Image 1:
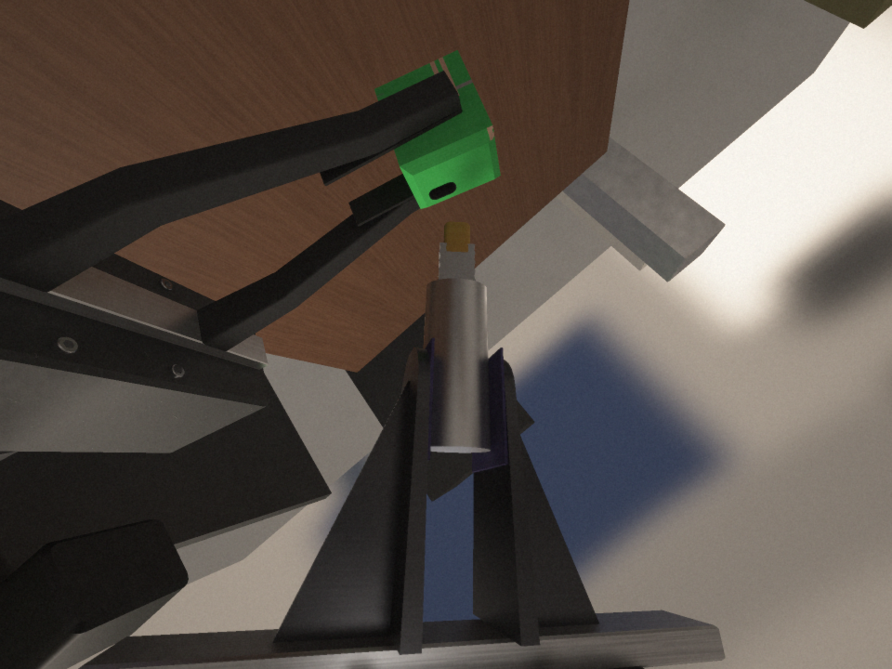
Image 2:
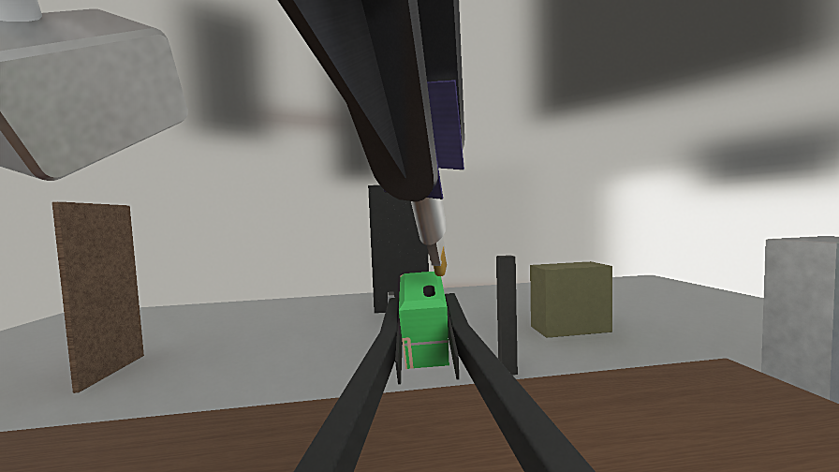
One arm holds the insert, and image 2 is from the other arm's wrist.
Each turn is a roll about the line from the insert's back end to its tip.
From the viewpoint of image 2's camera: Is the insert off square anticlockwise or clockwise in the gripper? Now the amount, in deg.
anticlockwise, 14°
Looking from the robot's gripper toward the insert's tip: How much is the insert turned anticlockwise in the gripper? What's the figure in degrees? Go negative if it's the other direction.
+14
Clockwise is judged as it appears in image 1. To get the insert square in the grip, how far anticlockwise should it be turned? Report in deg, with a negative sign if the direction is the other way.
-14
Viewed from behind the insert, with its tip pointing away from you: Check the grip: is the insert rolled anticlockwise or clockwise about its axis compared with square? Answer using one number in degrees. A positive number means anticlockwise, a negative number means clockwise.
+14
